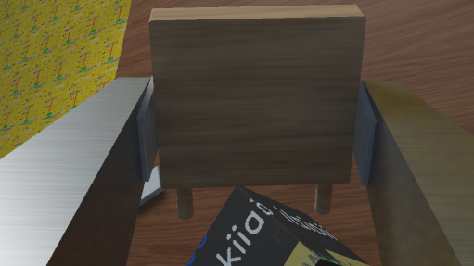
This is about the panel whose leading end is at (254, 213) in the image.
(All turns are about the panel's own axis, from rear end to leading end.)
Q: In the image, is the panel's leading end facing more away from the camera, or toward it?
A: away

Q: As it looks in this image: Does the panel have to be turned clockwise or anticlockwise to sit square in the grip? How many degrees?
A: clockwise, 5°

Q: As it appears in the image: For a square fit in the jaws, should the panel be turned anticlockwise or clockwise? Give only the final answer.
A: clockwise

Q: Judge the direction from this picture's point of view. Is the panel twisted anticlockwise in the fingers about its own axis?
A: yes
